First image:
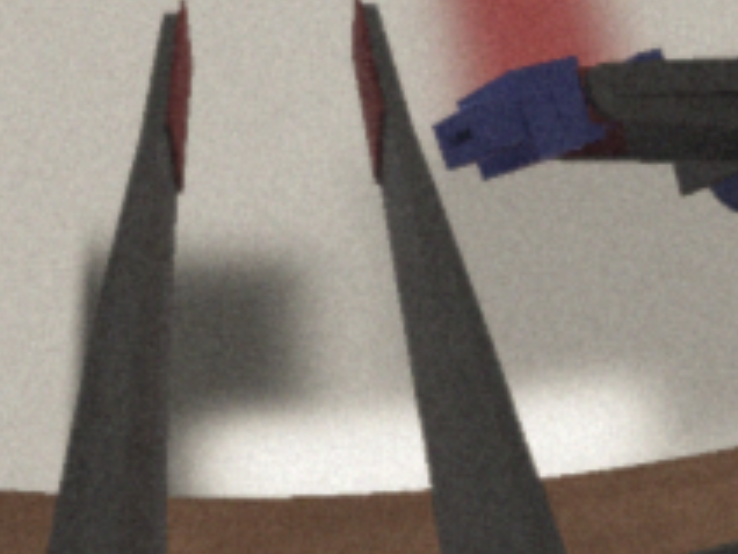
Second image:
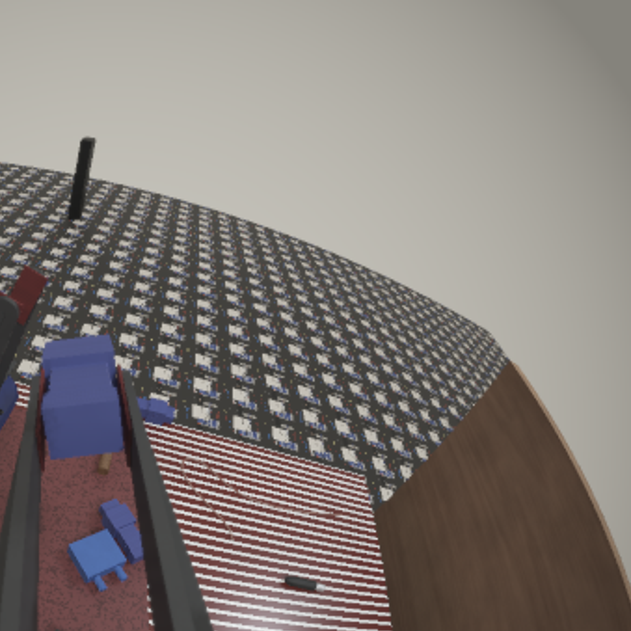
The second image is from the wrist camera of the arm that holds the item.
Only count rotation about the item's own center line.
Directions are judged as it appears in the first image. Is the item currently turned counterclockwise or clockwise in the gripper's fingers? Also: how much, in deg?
5° clockwise
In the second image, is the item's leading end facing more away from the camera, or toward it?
away
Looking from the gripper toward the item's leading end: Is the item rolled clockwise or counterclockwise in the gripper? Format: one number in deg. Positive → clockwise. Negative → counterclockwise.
-5
